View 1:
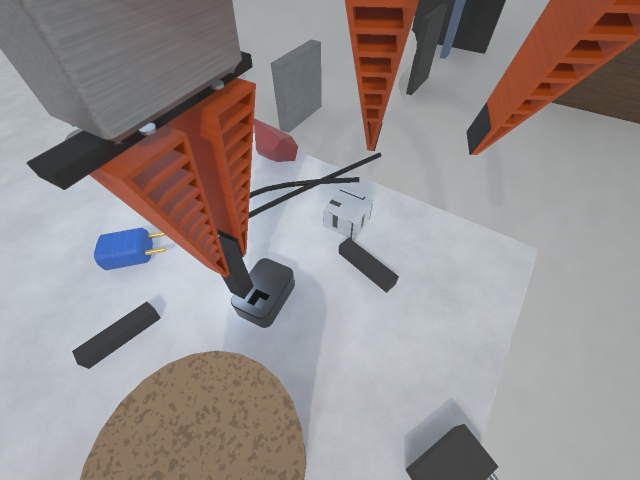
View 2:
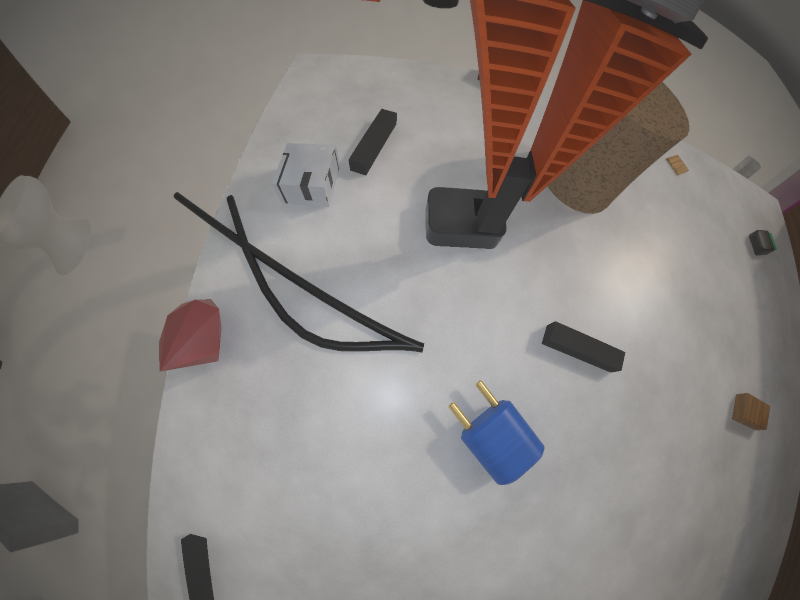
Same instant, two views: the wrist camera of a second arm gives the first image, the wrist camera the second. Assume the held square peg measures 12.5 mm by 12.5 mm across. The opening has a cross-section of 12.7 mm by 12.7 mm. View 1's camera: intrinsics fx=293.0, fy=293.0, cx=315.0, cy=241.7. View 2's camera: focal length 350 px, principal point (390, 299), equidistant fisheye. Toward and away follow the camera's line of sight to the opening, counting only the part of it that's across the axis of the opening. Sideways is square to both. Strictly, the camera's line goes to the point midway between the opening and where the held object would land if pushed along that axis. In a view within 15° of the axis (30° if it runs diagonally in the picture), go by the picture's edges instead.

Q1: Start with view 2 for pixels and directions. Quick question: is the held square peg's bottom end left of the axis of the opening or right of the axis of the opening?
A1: right
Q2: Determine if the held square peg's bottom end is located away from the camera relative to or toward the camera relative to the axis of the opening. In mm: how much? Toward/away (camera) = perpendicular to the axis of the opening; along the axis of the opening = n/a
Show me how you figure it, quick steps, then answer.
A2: View 2: tip at (487, 223), opening at (484, 207)
View 1: tip at (242, 289), opening at (258, 298)
Let g be the gap along the axis, d the offset away from view 2's camera, and s the offset to the right in view 2
s ≈ 6.2 mm
In view 2 it looks -7.5 mm out along the axis: 0.57 g + 0.82 d - 0.02 s = -7.5
In view 1 it looks 11.5 mm out along the axis: 0.48 g - 0.86 d - 0.16 s = 11.5
Solving: g = 4.4 mm, d = -12.1 mm
Answer: toward, 12.1 mm
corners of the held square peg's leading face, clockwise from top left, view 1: (240, 279), (253, 286), (244, 299), (230, 292)
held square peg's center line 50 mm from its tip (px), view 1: (223, 251)
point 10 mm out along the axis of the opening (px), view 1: (255, 292)
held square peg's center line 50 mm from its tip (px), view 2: (513, 173)
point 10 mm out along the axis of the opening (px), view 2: (488, 199)
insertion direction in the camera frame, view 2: [0.00, 0.28, 0.96]
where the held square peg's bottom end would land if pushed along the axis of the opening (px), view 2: (486, 226)
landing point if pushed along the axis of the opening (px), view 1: (243, 292)
